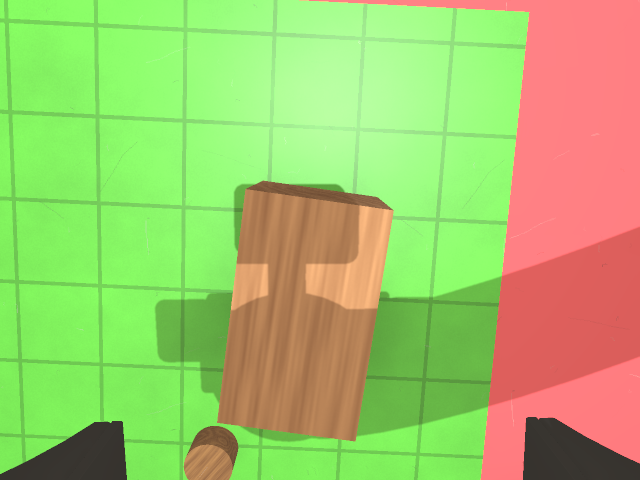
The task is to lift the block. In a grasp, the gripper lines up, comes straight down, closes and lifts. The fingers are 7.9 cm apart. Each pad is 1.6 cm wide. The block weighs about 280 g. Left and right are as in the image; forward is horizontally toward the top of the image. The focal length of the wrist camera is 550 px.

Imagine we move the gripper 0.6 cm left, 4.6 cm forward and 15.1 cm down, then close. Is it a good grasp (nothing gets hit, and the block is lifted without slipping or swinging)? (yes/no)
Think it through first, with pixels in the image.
Open fingertips: [222, 183] and [395, 181]
Their height above the table: 4.9 cm
Way in: clear.
The fingers overlap it by 2.0 cm from their tips.
They meet a corner or a slope.
That's too steep for friction to hold.
Answer: no
